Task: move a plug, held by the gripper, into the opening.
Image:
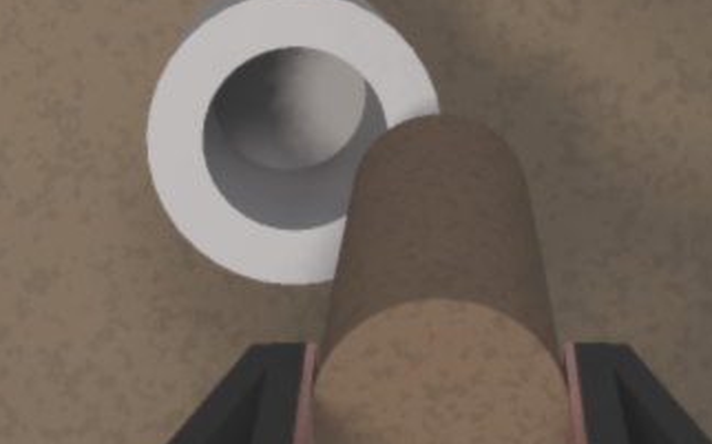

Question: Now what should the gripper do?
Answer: Swing the plug's back end 5° to the right and 13° toward the top of the picture, pivoting on its tip. Shift the plug 12 mm to the left and 4 mm toward the top of the picture. Then guide it straight in.
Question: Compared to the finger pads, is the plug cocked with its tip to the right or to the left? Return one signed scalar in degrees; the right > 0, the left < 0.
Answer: 0
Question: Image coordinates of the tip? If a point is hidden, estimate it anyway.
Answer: (440, 196)
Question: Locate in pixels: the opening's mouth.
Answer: (295, 138)
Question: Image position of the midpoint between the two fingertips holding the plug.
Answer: (440, 374)
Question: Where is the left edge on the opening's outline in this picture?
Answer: (202, 139)
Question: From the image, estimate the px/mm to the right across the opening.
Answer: 11.1
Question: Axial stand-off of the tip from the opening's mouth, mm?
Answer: Can't tell exactly when looking along the axis: probably 6 to 26 mm. A side view would settle it.
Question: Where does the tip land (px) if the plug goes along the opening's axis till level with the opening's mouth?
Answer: (430, 179)
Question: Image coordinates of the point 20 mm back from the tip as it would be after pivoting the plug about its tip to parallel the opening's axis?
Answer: (462, 235)
